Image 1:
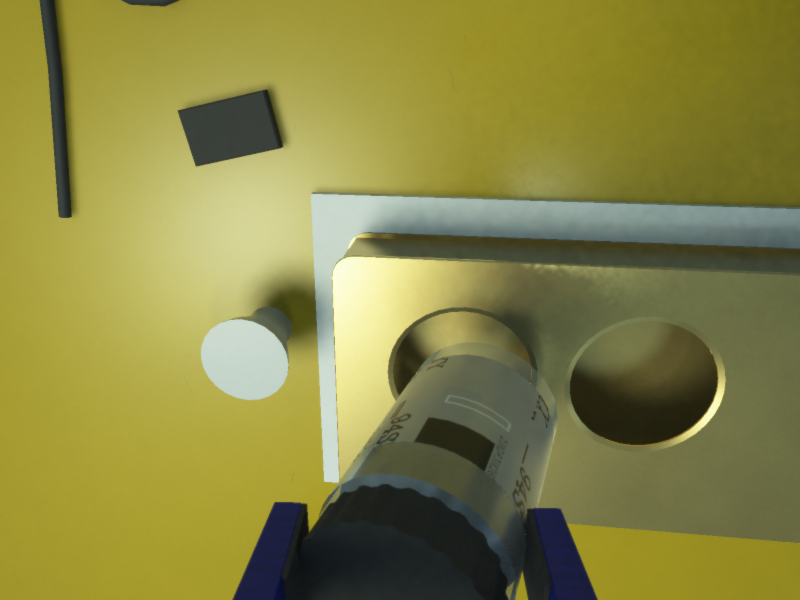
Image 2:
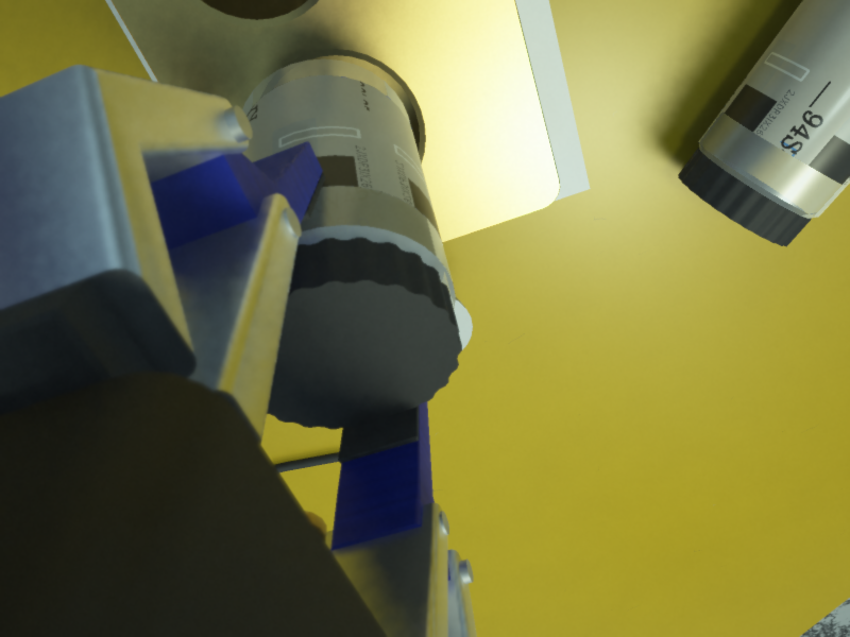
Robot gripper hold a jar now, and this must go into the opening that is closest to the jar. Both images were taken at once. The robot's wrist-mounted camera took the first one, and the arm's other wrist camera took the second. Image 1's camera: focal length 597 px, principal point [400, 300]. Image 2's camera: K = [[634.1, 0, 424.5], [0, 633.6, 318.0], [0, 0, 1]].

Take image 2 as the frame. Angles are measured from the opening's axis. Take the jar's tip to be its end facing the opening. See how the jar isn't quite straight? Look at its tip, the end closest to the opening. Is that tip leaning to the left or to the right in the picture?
Left

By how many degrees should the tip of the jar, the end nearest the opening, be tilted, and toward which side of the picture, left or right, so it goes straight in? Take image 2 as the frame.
10° to the right

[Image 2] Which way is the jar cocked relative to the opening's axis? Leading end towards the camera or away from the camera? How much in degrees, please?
Towards, 11°

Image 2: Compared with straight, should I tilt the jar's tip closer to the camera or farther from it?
Farther from the camera.

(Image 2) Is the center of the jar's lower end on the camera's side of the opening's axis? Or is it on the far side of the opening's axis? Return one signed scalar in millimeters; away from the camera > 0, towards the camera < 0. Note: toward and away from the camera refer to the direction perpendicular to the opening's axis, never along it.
-6.1
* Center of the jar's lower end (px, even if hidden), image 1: [482, 406]
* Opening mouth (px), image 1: [461, 376]
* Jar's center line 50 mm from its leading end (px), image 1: [438, 502]
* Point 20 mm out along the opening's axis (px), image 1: [460, 404]
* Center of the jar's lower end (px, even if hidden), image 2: [326, 139]
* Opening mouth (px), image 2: [341, 139]
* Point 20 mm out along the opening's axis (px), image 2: [337, 161]
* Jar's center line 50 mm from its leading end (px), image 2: [337, 250]
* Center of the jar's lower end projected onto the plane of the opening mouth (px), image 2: [331, 117]
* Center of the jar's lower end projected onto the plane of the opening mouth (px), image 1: [481, 377]
